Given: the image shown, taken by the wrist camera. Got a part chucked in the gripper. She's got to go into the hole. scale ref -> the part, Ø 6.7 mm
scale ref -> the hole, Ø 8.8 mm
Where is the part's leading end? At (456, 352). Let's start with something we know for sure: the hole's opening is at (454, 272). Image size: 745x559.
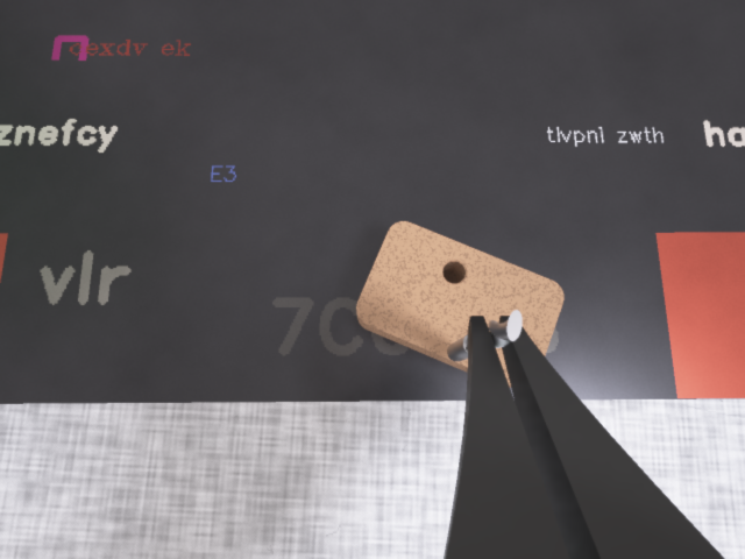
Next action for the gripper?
Tilt the part's upper end 2° down in the image, pivoting on its leading end. Move the part 2 mm right and 31 mm up in the image. Then guide it straight in.
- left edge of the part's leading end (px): (448, 352)
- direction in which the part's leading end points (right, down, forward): [0.00, 0.24, 0.97]
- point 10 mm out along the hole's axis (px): (459, 266)
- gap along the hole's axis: 7 mm
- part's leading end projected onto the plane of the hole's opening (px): (452, 353)
